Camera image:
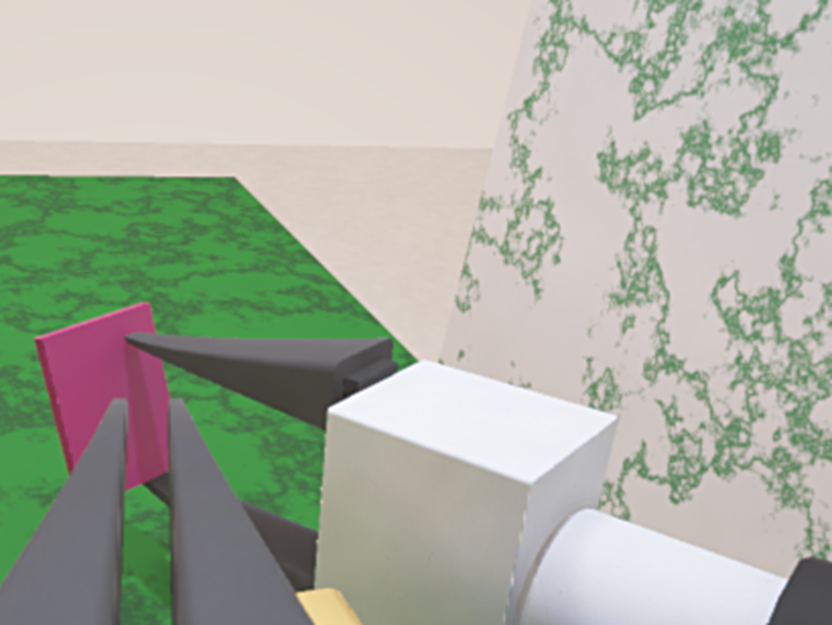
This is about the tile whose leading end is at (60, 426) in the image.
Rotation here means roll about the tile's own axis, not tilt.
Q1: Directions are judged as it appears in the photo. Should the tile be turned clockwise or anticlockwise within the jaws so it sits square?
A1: Clockwise

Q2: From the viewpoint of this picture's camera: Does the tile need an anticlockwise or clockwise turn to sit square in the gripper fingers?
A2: Clockwise

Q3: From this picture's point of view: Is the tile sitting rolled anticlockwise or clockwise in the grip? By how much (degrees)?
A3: Anticlockwise, 16 degrees
